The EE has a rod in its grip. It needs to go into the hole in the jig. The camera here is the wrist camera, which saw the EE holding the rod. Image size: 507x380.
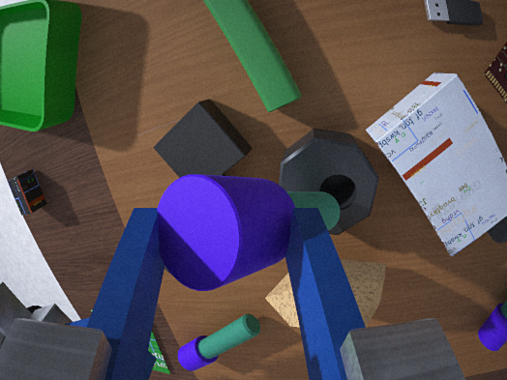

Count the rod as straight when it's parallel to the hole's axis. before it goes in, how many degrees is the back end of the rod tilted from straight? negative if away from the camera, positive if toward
+23°
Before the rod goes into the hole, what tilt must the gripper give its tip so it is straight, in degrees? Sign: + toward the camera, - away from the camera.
+23°
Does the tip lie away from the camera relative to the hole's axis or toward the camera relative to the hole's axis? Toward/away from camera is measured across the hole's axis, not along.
Away
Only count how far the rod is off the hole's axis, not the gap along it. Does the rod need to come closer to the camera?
Yes.
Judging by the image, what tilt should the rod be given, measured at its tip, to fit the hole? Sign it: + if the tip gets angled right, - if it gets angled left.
-17°
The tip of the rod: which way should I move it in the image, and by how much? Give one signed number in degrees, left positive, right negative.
17°
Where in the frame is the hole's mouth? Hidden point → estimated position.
(338, 192)
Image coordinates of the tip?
(322, 211)
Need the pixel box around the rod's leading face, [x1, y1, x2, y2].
[307, 195, 337, 227]
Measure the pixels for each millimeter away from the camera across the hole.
1.9
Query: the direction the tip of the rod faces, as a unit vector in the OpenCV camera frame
[0.60, -0.08, 0.80]
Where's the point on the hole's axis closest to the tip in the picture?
(339, 201)
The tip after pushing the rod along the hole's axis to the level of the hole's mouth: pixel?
(322, 202)
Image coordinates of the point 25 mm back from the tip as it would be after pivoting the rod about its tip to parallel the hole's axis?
(322, 237)
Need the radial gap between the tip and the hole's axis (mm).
10 mm
